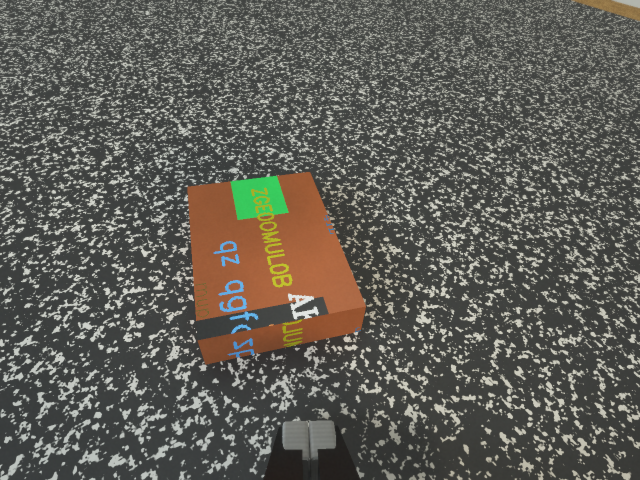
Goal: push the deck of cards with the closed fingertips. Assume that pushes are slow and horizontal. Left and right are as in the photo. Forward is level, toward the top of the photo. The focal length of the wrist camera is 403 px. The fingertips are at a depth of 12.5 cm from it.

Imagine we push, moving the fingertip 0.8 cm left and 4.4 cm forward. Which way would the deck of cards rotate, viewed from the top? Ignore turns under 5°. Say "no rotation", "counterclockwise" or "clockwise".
no rotation

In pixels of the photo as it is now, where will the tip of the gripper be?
[289, 312]

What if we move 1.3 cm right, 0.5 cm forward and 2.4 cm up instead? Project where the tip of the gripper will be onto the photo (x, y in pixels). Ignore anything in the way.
[359, 382]

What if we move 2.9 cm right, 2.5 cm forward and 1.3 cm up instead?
[397, 340]

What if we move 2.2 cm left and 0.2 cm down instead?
[237, 432]

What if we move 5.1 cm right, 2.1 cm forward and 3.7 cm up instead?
[491, 309]
